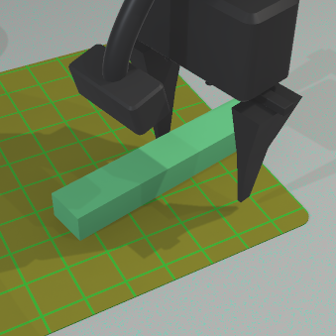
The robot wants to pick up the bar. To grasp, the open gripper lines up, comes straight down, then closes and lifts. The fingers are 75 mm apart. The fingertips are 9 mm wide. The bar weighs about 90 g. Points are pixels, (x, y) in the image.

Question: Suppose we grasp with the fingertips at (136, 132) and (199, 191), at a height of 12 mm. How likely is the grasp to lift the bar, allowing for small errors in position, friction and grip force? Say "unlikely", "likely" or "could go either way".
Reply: likely
